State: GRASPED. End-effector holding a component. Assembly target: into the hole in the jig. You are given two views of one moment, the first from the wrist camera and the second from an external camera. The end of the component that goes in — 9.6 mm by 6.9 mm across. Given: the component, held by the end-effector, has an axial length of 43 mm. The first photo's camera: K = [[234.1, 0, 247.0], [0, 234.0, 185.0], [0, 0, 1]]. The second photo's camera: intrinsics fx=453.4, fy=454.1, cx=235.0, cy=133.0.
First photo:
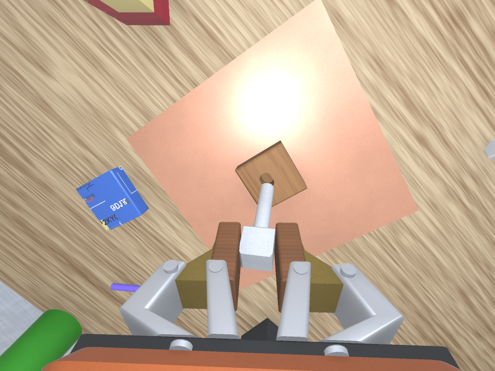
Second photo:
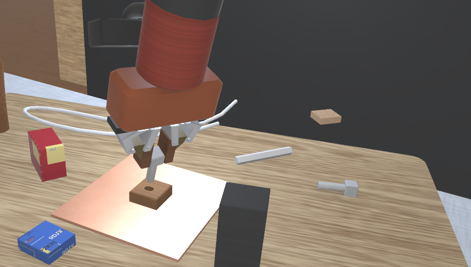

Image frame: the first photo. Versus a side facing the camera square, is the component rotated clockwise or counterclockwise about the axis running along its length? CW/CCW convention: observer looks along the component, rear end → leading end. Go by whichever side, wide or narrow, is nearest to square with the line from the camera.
counterclockwise
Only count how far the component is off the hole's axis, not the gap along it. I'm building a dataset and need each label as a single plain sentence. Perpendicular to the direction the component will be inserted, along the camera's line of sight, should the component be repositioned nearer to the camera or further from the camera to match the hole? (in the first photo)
It should be repositioned nearer to the camera.
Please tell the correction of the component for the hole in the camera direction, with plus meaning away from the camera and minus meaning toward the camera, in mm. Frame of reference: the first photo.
-1 mm
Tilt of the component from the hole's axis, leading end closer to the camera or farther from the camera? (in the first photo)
closer
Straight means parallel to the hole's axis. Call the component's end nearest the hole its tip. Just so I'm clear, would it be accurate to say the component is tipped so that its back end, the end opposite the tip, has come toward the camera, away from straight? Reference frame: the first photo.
No
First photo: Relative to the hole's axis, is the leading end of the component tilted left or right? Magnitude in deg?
5° right
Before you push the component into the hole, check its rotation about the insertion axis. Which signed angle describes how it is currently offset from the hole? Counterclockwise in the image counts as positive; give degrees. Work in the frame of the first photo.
-32°
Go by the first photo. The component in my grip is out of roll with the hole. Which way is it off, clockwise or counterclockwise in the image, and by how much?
Clockwise, by 32°.
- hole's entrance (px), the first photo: (266, 180)
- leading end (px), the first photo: (267, 189)
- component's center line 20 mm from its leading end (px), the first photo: (262, 218)
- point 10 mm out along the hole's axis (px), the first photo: (266, 186)
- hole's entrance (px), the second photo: (149, 188)
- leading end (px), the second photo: (150, 178)
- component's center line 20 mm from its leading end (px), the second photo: (152, 167)
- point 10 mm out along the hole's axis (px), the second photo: (149, 180)
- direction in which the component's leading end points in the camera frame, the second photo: [-0.25, 0.63, 0.73]
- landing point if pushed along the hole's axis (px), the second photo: (150, 189)
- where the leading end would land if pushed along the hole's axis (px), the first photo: (267, 182)
